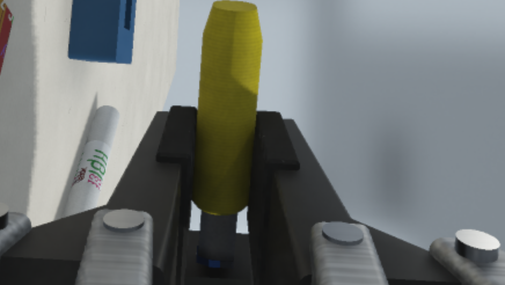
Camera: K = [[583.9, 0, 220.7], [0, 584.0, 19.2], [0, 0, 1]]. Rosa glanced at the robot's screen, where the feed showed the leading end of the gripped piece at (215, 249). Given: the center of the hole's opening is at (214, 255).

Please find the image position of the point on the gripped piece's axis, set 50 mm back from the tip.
(234, 15)

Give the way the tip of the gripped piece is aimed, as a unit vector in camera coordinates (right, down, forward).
[-0.07, 0.98, 0.21]

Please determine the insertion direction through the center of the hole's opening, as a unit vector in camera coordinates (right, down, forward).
[-0.06, 0.98, 0.20]

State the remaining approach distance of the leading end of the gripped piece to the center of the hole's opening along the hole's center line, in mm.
1 mm

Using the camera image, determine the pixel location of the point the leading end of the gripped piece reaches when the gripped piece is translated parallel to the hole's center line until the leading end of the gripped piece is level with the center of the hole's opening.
(215, 255)

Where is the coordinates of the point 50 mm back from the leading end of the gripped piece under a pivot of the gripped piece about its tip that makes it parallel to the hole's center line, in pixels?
(232, 15)

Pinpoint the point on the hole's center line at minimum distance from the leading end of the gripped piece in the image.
(215, 249)

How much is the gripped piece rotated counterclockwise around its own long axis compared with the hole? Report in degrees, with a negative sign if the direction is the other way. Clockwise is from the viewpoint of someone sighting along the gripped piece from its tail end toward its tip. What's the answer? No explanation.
0.0

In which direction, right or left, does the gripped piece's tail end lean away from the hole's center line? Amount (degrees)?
Right, 0.4°

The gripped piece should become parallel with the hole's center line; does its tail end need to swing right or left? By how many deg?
Left, 0.4°
